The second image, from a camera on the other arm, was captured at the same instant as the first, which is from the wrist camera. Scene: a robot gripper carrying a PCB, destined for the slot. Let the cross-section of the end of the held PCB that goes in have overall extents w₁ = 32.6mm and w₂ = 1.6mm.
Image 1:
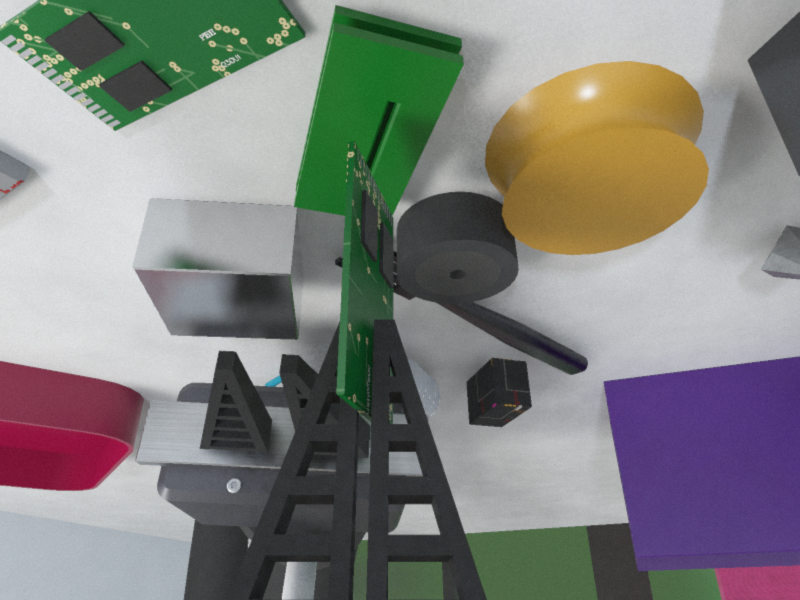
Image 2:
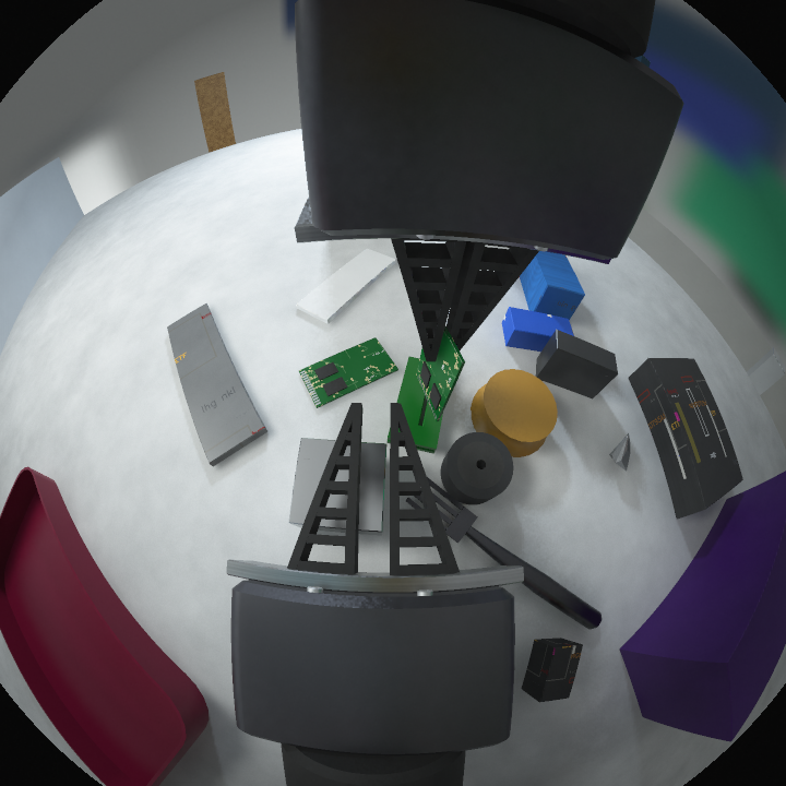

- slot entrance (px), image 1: [375, 151]
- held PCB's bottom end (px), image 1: [373, 183]
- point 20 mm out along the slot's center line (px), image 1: [374, 212]
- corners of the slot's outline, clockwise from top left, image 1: [389, 103], [397, 105], [364, 191], [357, 190]
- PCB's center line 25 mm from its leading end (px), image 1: [371, 267]
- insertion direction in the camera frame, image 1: [-0.01, -0.87, 0.49]
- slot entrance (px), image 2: [425, 401]
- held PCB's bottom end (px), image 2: [427, 397]
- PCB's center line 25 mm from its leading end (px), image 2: [433, 375]
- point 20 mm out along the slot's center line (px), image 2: [430, 384]
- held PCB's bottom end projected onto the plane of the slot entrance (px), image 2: [425, 404]
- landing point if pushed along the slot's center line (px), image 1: [373, 157]
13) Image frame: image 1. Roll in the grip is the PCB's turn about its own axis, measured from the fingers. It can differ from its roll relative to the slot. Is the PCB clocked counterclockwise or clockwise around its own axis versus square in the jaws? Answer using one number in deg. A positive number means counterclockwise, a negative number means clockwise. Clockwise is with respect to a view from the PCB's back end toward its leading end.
16
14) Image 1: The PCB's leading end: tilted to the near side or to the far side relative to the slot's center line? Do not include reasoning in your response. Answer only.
near side
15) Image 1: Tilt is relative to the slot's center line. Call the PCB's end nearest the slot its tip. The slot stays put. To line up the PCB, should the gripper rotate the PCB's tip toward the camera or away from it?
Rotate the tip 3° away from the camera.
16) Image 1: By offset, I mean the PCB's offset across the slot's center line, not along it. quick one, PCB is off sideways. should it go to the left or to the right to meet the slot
to the right
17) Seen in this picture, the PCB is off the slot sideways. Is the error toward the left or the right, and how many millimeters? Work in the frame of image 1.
Toward the left, 1 mm
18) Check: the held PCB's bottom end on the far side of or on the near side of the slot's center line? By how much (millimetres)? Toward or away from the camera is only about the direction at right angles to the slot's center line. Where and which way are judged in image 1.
2 mm to the far side
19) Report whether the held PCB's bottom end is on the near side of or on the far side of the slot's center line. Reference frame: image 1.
far side
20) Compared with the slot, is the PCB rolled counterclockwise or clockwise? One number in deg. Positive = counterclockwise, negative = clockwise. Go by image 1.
32
